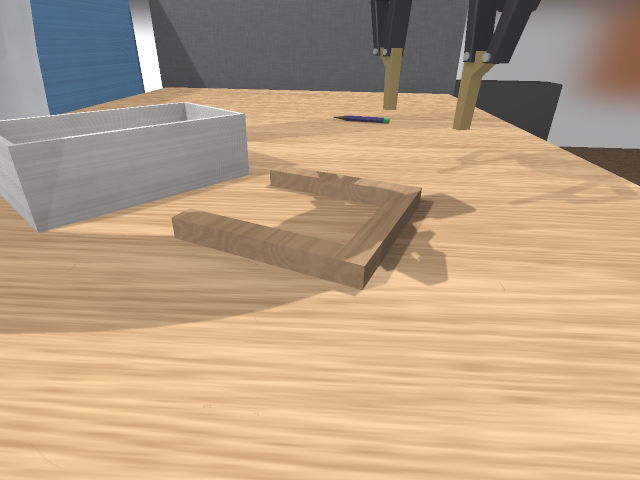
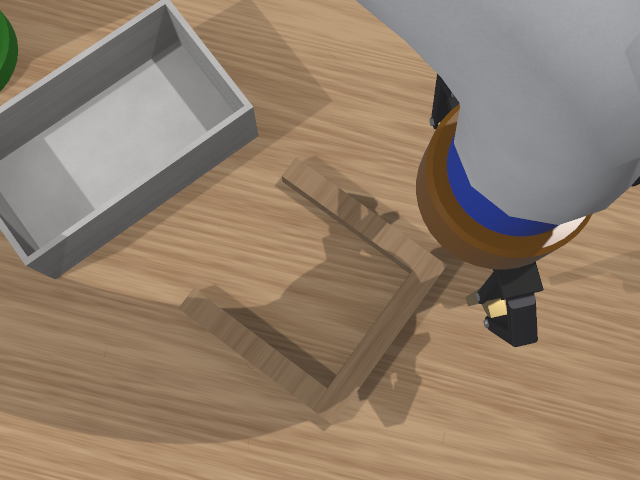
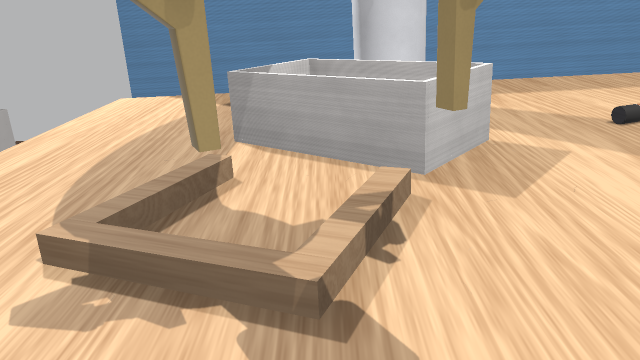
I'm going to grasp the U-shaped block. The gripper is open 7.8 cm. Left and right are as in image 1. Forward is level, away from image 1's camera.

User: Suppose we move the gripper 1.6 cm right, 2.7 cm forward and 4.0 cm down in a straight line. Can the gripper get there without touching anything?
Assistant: Yes
